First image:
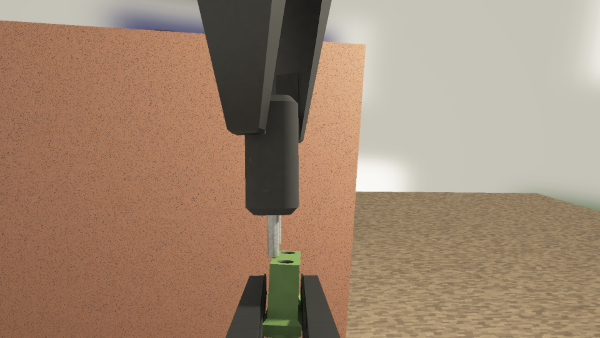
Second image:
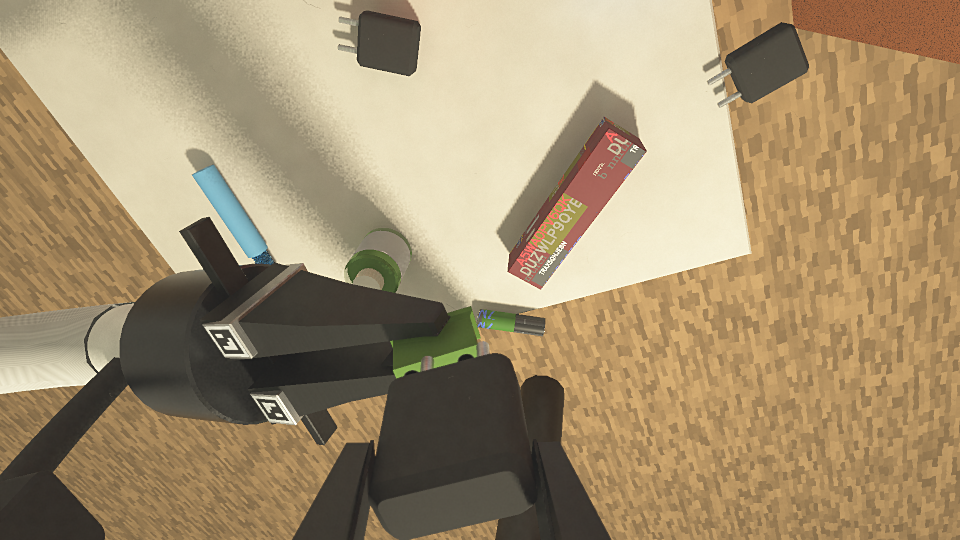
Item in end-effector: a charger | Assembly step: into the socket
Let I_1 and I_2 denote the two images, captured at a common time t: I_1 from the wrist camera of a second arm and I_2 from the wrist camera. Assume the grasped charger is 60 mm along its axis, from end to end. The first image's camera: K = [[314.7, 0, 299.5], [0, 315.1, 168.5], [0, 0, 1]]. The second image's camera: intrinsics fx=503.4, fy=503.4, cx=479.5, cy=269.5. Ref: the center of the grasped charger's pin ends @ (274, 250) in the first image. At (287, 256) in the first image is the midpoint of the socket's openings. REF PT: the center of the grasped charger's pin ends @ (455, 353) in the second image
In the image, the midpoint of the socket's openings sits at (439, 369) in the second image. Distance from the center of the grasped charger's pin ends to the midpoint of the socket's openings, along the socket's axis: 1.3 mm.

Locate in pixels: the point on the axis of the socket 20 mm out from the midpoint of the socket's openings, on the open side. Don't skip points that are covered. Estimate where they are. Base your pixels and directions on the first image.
(289, 204)
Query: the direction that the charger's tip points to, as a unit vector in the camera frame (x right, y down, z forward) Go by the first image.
[0.01, 1.00, 0.01]
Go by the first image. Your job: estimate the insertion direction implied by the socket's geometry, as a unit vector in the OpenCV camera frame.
[-0.04, 0.99, -0.10]
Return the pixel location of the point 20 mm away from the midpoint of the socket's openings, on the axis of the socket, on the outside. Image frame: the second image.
(444, 410)
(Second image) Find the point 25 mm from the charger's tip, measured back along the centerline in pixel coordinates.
(454, 403)
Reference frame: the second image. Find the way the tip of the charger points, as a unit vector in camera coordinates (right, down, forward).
[-0.04, -0.43, 0.90]
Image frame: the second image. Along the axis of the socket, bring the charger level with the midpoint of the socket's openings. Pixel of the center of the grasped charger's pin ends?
(454, 350)
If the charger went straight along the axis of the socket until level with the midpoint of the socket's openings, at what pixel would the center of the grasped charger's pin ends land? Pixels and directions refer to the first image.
(274, 253)
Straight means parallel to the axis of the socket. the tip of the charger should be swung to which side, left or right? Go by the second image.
left
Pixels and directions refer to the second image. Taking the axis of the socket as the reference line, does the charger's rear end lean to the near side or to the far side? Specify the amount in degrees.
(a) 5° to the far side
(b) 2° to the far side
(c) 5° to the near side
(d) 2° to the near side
d
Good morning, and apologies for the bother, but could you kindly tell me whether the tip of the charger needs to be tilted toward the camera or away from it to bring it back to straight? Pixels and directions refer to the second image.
Toward
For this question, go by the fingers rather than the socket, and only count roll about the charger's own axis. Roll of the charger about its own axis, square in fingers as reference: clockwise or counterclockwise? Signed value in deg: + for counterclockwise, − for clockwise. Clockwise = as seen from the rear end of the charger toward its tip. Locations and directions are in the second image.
18
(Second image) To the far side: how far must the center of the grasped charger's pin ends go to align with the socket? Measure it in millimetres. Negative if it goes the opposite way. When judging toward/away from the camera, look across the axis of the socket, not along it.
6.4
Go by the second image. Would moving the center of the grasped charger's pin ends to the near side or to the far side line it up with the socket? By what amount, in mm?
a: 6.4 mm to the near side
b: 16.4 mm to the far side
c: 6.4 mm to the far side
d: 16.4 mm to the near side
c
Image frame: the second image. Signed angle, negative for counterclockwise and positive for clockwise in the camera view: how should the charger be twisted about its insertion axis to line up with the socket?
2°
